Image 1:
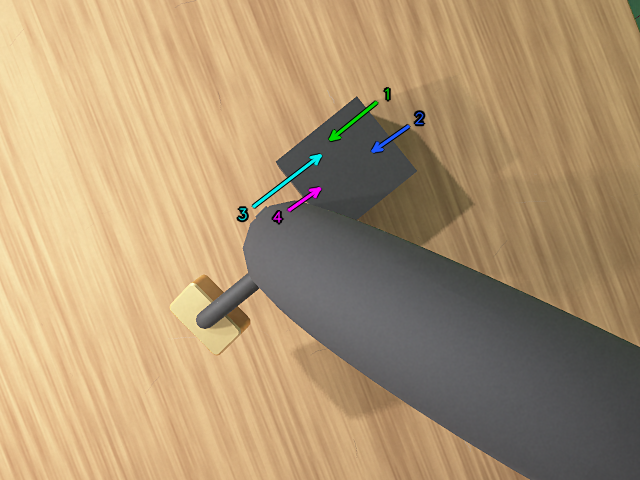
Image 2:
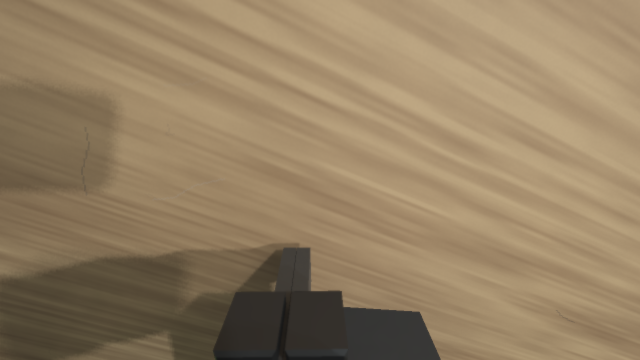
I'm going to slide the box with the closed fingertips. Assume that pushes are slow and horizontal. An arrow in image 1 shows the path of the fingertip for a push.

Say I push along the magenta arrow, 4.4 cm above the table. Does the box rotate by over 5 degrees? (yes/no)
no

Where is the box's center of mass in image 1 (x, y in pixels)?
(345, 169)
